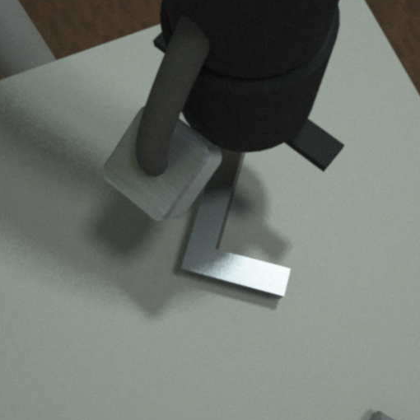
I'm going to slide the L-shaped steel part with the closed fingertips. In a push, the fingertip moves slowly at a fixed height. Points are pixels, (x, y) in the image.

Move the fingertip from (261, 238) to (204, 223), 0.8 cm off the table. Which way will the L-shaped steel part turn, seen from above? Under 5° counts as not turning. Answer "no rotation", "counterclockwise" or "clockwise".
no rotation
